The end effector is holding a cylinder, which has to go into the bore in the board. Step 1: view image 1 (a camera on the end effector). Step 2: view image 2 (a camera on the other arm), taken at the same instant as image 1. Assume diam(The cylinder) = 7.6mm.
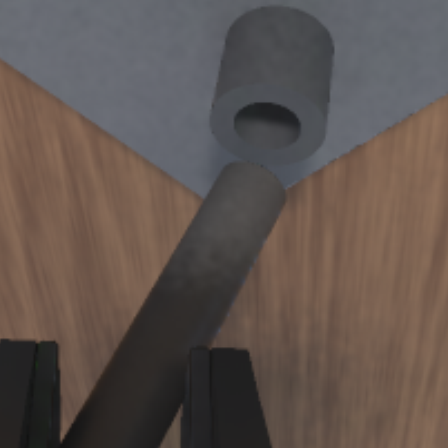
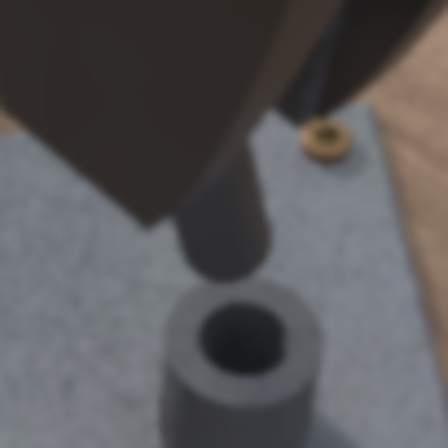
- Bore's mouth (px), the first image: (267, 126)
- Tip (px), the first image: (255, 184)
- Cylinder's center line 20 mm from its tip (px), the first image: (173, 330)
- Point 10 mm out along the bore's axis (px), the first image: (257, 192)
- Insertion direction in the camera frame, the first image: [0.19, -0.69, 0.70]
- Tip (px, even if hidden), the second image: (227, 244)
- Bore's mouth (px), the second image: (243, 339)
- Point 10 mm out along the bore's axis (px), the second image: (252, 268)
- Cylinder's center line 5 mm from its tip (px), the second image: (219, 217)
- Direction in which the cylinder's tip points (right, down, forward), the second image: [0.24, 0.43, 0.87]
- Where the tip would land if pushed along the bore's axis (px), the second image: (218, 323)
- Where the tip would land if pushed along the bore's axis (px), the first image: (266, 110)
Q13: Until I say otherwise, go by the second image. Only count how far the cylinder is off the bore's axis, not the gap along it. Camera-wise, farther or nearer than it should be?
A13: Farther
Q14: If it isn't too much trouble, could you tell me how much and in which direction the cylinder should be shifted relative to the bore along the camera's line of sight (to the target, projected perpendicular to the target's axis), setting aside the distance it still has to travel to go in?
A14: 1.3 mm toward the camera
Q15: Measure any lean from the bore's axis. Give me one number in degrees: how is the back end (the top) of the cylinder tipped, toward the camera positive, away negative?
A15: +13°
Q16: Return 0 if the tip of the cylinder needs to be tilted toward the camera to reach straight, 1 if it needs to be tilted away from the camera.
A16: 0
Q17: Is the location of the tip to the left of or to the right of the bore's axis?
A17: Left
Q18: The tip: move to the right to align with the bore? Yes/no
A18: Yes
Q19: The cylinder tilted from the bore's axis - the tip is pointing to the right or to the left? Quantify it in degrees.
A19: Right, 9 degrees
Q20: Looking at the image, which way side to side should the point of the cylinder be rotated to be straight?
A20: Left
